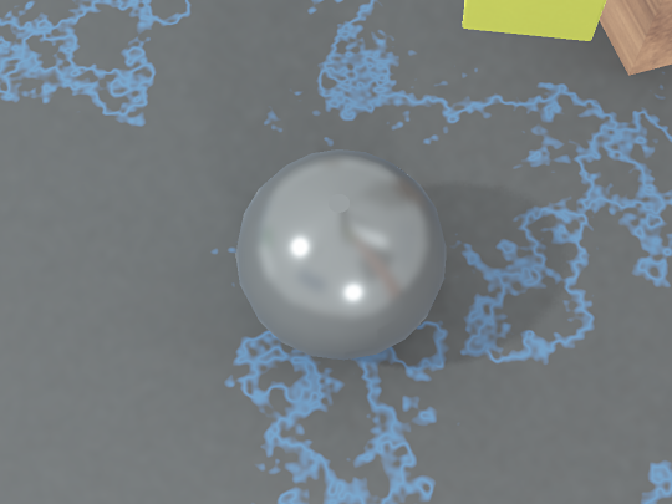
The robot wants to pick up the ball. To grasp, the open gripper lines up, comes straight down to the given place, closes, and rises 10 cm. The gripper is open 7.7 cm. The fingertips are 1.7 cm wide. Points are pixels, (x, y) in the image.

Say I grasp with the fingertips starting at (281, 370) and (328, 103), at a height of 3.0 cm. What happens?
It's held firmly, and lifts cleanly.
